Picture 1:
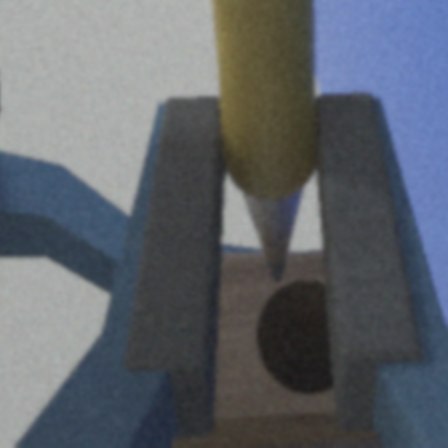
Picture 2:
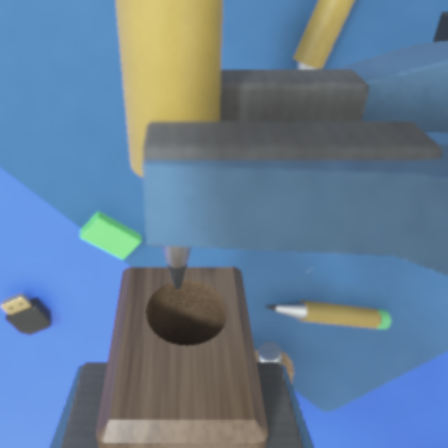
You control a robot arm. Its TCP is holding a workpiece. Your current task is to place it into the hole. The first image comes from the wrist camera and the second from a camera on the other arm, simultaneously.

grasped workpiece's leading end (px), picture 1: (277, 278)
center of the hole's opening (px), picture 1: (307, 333)
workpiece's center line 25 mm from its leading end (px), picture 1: (272, 171)
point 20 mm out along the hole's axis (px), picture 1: (306, 257)
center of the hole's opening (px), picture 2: (186, 310)
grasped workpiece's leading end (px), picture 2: (177, 286)
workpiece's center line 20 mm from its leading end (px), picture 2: (175, 200)
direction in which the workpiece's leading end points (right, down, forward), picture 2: [0.02, 0.85, 0.53]
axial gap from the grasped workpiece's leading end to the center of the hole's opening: 12.0 mm
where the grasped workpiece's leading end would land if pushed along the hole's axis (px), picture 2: (178, 328)
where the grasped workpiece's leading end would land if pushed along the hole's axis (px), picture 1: (279, 322)

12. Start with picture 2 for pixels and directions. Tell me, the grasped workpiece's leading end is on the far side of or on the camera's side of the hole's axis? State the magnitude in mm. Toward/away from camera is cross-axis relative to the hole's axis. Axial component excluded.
4.7 mm to the camera's side

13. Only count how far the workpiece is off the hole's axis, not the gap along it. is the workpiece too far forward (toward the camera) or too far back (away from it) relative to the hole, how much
too far forward, 4.7 mm

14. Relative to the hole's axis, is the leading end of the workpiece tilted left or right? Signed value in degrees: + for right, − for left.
1

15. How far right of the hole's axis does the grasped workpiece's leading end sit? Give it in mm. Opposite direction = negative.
-1.8
